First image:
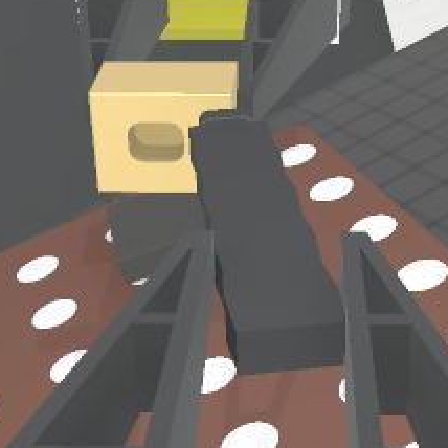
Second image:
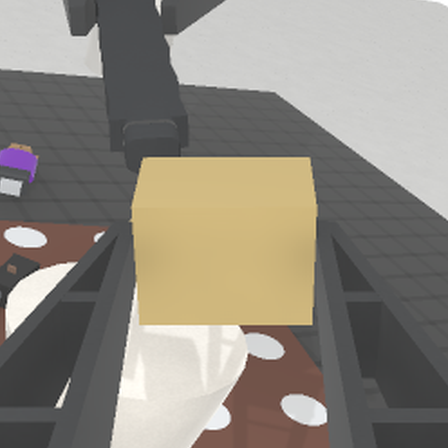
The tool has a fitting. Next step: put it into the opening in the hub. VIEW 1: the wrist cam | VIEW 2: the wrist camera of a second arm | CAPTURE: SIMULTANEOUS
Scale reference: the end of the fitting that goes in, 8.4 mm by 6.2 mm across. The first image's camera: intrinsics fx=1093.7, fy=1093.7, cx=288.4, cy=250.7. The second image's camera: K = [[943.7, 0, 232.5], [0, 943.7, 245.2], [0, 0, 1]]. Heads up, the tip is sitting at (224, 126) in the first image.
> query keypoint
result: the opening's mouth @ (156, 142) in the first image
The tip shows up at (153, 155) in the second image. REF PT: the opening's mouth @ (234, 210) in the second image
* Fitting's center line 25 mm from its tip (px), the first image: (241, 182)
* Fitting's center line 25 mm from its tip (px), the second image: (140, 87)
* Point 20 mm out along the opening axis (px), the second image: (235, 155)
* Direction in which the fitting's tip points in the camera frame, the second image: [0.16, 0.55, -0.82]
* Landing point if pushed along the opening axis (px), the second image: (149, 174)
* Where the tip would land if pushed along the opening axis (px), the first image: (227, 110)
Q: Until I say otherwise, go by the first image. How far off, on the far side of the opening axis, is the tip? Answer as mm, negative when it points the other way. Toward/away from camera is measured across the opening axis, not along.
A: -9.0
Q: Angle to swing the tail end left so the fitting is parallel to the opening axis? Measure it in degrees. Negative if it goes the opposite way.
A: +8
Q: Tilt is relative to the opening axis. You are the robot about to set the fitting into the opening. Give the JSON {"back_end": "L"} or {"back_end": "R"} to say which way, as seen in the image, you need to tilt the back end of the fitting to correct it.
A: {"back_end": "L"}
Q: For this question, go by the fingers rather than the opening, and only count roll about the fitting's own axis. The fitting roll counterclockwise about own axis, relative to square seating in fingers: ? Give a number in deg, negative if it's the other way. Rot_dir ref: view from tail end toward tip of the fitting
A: +1
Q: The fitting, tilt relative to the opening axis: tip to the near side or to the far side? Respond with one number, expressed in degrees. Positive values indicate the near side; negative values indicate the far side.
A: -7
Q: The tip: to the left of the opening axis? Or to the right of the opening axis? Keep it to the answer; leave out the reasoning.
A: Right
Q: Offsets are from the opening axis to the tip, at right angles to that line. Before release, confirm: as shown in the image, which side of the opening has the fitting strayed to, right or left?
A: Right
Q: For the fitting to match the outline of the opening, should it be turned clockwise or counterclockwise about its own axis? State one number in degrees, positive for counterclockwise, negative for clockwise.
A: -1
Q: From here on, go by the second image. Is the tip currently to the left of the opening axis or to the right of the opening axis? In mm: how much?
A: 13.0 mm left
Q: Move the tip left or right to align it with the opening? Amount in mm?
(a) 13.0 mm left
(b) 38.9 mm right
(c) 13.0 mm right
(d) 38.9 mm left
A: c
